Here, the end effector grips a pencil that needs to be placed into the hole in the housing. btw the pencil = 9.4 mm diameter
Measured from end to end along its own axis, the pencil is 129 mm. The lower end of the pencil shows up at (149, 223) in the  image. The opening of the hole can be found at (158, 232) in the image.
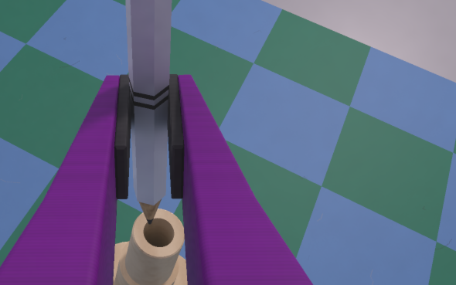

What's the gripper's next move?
Tilt the pencil's top 7.6° right, pivoting on its leading end. Shift the pencil 0.0035 m right and 0.0033 m away from the camera. Then guide it straight in.
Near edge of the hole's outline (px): (154, 246)
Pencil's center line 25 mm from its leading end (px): (149, 178)
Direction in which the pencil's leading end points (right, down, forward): [0.00, 0.68, 0.73]
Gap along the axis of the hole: 0.0107 m
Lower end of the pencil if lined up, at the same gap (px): (163, 216)
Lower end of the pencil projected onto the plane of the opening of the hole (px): (145, 238)
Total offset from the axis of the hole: 0.0048 m
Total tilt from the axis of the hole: 7.6°
